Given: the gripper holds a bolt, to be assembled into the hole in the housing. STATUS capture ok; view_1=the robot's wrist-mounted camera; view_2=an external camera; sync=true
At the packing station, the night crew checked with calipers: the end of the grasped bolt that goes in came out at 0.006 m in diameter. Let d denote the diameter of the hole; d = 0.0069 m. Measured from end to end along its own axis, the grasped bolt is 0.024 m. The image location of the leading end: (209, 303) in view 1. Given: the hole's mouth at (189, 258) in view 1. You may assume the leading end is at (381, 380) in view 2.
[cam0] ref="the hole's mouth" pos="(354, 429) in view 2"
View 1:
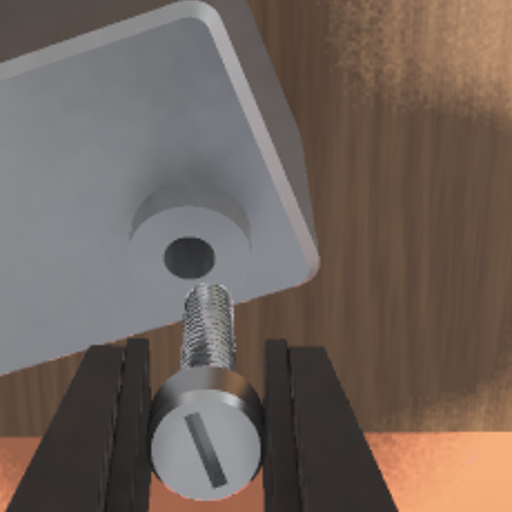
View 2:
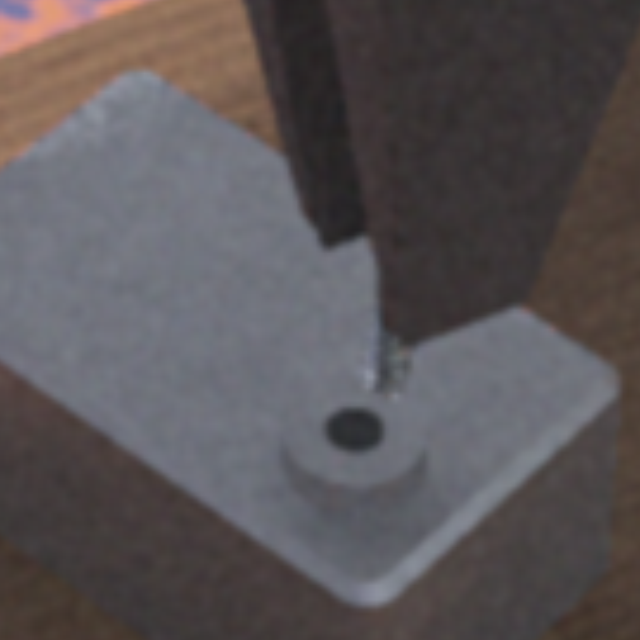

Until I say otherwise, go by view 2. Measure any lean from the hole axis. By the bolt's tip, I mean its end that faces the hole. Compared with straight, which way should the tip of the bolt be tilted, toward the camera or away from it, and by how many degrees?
Away from the camera, 6°
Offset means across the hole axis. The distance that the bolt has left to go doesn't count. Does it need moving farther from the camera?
Yes.
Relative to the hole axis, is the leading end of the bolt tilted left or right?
Left
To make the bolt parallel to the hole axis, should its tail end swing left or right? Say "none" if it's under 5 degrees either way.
Left
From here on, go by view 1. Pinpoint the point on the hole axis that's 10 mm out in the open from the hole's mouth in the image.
(186, 316)
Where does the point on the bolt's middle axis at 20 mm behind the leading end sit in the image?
(206, 420)
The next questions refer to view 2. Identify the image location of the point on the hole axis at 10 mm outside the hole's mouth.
(356, 367)
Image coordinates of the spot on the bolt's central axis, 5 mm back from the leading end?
(390, 346)
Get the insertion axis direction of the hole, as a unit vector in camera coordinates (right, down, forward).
[0.03, 0.84, 0.54]
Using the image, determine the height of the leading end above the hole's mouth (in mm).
10 mm
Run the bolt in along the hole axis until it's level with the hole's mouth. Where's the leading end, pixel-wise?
(380, 441)
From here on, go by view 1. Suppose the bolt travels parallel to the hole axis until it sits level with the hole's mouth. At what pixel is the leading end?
(210, 247)
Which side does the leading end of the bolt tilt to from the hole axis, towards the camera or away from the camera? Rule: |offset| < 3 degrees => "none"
Away
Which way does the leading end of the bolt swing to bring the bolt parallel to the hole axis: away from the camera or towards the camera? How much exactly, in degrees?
Towards, 12 degrees
